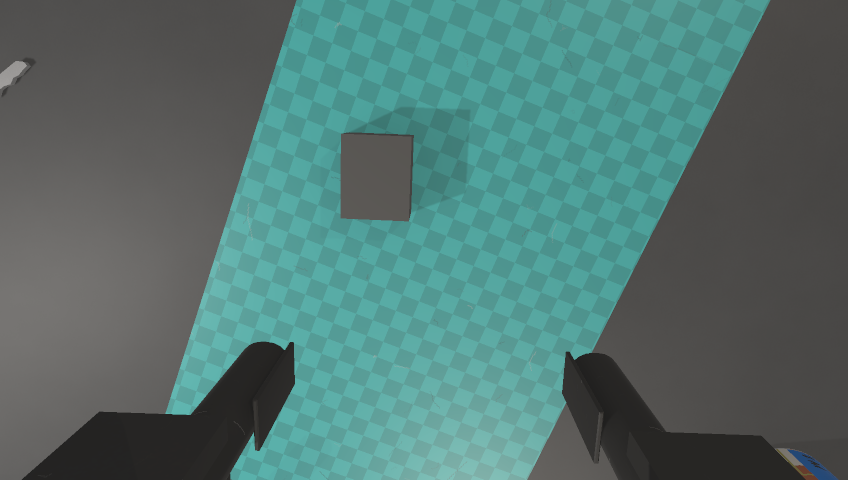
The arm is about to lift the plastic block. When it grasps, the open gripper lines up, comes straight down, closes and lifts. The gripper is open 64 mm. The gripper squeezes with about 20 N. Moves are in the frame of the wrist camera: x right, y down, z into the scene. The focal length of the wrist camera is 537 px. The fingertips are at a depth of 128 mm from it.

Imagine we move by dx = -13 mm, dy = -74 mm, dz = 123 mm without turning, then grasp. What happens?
The fingers miss it, and close on air.

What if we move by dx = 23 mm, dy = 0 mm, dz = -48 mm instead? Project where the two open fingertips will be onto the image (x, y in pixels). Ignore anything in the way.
(368, 437) and (803, 453)

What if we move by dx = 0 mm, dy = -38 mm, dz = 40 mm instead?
(325, 212) and (529, 218)
